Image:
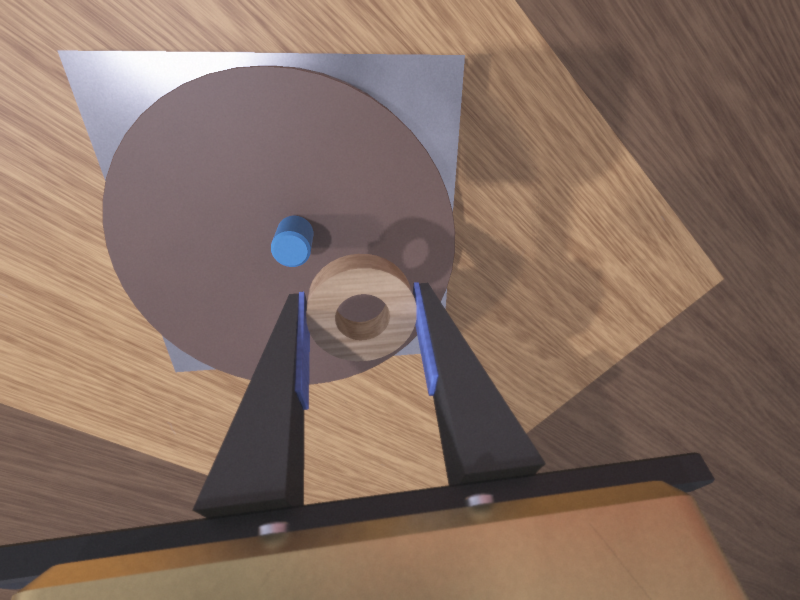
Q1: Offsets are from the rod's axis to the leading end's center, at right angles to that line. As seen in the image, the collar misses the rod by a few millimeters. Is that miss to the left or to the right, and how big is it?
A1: To the right, 23 mm
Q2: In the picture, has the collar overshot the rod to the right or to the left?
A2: It has overshot to the right.
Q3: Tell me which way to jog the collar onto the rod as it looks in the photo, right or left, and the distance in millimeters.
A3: Left, 23 millimeters
